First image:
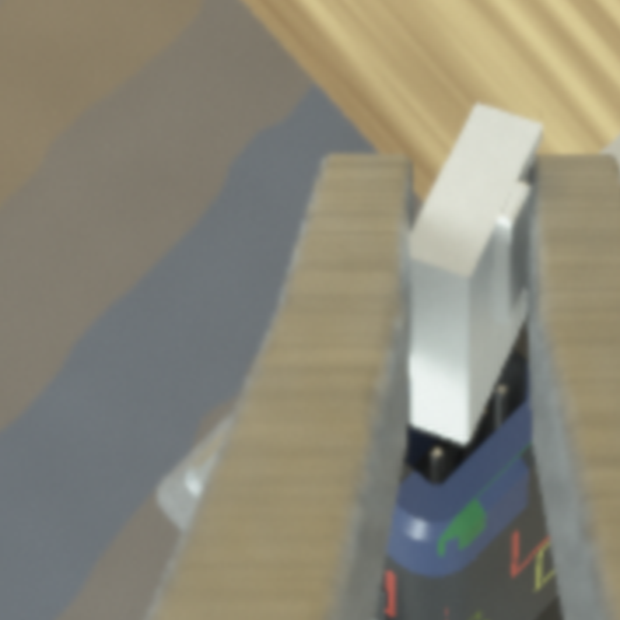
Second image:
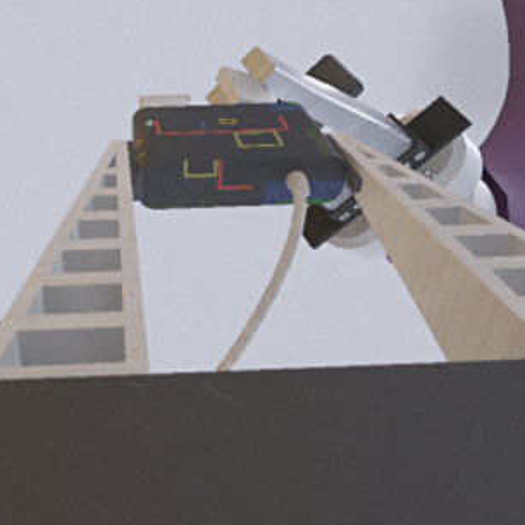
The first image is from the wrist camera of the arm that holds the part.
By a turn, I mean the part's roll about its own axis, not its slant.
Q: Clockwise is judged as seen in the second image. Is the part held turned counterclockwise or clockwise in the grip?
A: counterclockwise

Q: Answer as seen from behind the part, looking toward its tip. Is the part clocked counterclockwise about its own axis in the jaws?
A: no

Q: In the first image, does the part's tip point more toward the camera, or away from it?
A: away

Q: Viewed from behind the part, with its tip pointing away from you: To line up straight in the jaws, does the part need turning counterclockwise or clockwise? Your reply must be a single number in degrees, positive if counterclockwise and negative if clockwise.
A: 22

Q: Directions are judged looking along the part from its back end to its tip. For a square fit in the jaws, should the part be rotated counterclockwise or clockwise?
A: counterclockwise
